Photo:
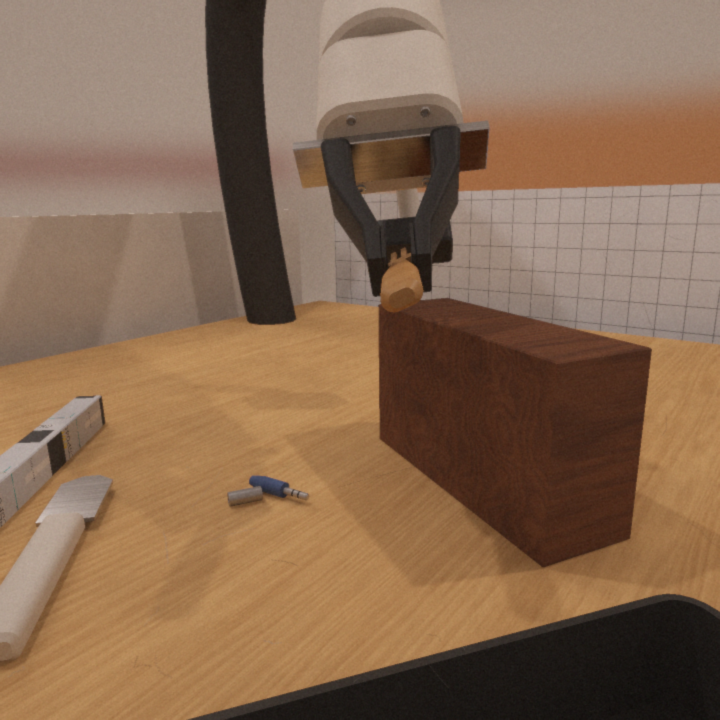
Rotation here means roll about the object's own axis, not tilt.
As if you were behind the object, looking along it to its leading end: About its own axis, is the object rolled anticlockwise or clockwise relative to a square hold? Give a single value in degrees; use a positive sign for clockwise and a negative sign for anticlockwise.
20
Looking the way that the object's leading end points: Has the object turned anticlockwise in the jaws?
no
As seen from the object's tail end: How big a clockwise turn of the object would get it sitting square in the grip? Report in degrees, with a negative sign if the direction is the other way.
-20
